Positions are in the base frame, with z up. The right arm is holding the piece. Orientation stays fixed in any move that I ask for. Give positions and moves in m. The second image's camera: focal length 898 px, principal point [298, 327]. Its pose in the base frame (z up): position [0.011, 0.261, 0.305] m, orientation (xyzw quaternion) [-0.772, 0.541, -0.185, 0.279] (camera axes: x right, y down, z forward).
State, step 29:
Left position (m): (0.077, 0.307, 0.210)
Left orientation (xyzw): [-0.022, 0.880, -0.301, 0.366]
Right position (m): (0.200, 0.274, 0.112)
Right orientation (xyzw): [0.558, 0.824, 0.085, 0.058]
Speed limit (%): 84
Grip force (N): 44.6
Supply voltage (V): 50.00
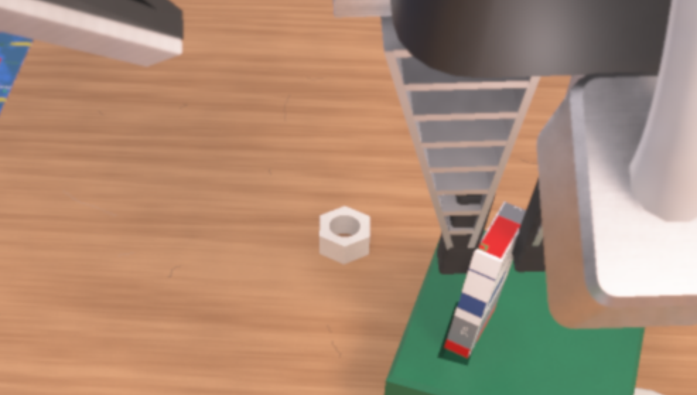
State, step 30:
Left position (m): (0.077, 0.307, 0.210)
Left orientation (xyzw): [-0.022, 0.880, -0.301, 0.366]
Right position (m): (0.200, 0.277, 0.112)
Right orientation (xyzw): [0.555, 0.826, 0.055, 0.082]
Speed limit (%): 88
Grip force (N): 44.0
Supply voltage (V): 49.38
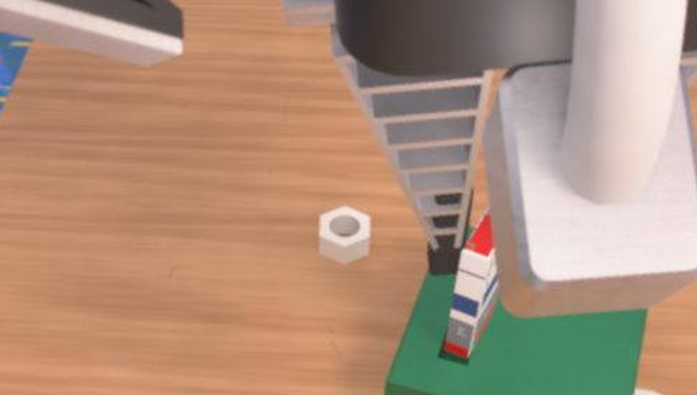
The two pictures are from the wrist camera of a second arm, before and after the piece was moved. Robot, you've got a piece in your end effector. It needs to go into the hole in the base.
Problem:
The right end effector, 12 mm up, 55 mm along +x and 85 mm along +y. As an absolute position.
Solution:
(0.255, 0.362, 0.124)
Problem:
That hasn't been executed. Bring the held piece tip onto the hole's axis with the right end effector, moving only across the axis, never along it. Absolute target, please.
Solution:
(0.198, 0.279, 0.112)
